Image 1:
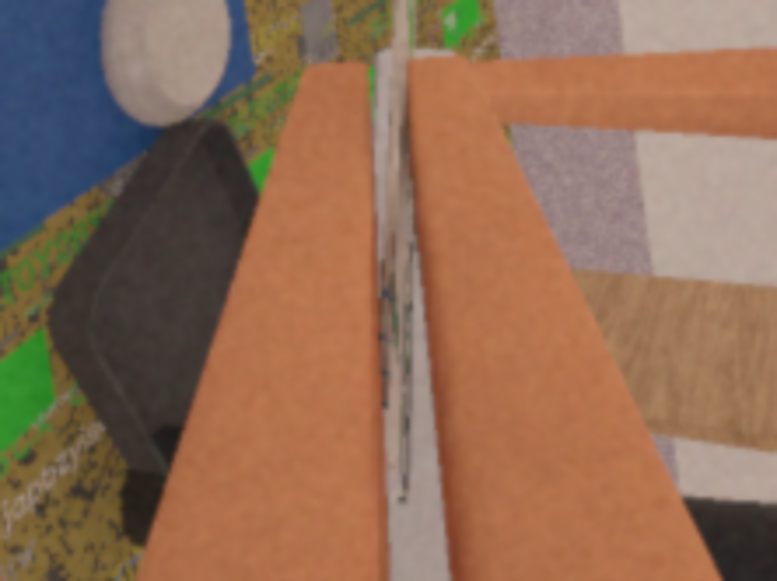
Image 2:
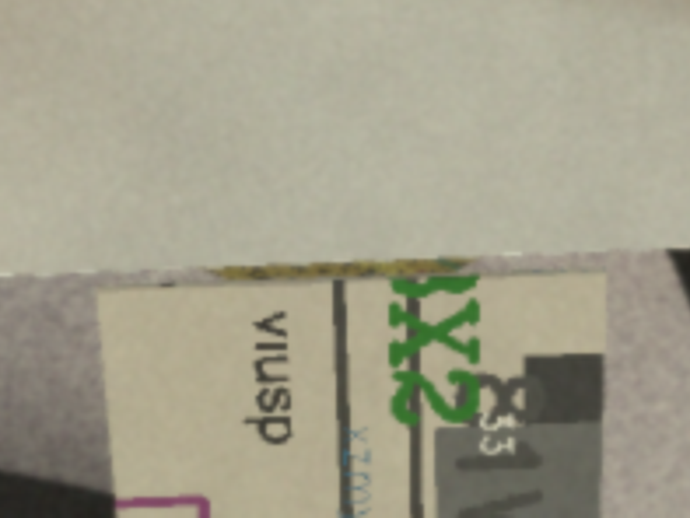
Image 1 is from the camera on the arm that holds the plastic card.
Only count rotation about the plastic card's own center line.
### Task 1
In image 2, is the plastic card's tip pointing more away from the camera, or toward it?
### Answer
Toward
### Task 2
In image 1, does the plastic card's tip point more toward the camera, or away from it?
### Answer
Away
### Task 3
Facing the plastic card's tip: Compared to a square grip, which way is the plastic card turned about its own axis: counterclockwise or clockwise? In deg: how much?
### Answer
Counterclockwise, 6°
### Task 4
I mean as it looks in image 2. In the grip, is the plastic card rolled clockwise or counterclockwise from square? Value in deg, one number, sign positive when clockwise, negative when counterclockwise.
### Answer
-6
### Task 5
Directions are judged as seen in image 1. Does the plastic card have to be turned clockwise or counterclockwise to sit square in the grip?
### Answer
Counterclockwise
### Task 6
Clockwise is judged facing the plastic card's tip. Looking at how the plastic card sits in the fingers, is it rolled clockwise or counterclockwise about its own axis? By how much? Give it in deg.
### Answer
Counterclockwise, 6°
